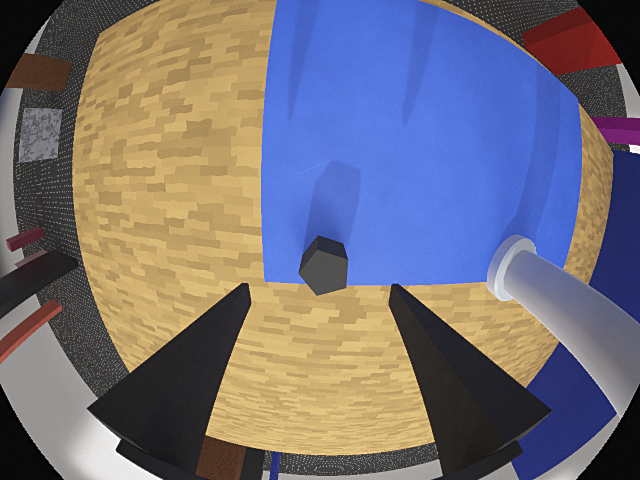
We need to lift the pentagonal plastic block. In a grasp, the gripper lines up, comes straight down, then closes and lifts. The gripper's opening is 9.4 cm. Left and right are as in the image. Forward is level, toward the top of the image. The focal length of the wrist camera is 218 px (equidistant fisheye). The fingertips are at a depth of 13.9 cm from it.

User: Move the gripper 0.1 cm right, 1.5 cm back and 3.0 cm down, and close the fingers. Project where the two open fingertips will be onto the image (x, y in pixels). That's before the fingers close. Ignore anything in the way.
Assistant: (264, 290) and (378, 290)

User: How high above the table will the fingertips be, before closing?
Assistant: 4.5 cm

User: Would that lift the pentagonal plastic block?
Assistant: No

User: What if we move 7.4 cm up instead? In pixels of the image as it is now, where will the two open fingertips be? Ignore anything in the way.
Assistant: (205, 380) and (433, 381)

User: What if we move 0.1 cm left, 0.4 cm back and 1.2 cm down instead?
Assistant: (254, 289) and (383, 290)

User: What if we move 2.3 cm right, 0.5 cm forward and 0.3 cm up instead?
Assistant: (281, 290) and (423, 287)

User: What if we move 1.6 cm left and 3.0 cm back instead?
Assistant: (235, 324) and (362, 328)

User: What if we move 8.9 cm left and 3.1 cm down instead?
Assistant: (172, 268) and (267, 273)

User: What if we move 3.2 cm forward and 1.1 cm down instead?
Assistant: (249, 242) and (390, 243)
